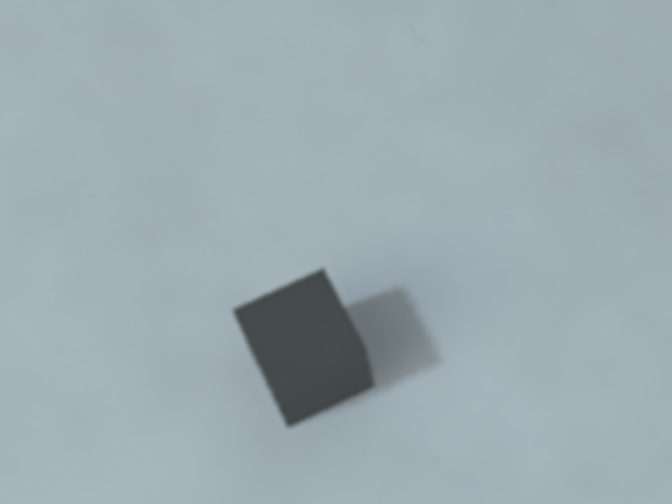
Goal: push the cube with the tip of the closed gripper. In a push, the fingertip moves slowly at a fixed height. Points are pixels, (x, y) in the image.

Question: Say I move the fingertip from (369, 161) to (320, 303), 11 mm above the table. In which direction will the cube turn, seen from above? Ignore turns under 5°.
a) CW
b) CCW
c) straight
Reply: c
